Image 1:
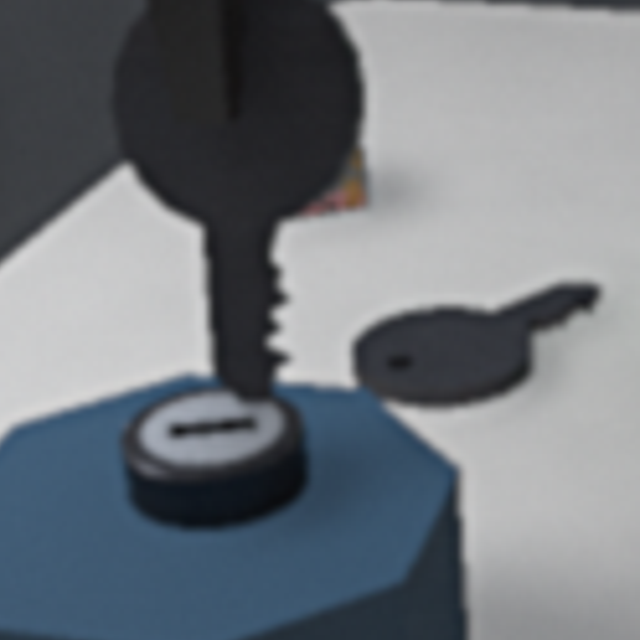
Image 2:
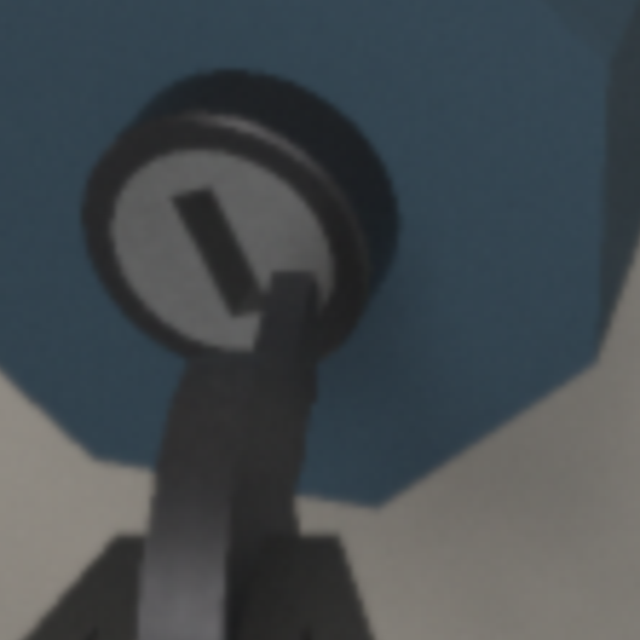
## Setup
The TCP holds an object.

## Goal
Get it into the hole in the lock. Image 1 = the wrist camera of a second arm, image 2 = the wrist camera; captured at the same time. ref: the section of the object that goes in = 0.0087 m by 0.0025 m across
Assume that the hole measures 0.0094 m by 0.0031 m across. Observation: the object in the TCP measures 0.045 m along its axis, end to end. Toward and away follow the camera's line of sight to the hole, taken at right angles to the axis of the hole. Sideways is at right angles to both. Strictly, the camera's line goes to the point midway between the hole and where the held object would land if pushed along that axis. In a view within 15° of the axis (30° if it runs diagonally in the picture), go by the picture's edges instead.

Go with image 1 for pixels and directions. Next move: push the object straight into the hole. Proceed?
No. Tilt the object's tail end 14 degrees to the near side, pivoting on its leading end. Roll it 21 degrees counterclockwise, as seen from its tail end. Move the object 0.5 cm left and 0.4 cm to the near side. Then guide it straight in.
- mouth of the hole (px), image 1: (211, 427)
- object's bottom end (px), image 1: (255, 401)
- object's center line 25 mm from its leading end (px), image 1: (240, 163)
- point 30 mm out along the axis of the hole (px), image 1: (183, 153)
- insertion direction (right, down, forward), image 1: [-0.03, 0.87, 0.50]
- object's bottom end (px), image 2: (301, 308)
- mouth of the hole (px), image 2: (221, 253)
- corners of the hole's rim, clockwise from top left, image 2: (169, 195), (211, 185), (273, 309), (231, 318)
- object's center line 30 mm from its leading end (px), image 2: (233, 615)
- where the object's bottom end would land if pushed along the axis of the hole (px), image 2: (304, 304)
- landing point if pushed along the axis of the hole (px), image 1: (256, 405)
